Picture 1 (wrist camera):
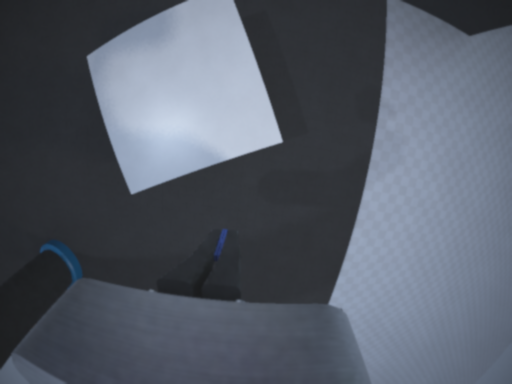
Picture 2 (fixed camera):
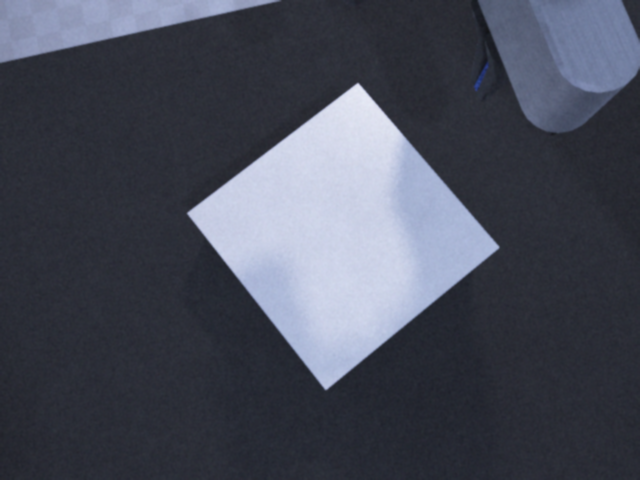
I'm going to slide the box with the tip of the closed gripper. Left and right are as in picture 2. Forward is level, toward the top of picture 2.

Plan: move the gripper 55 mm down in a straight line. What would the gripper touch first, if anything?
Nothing
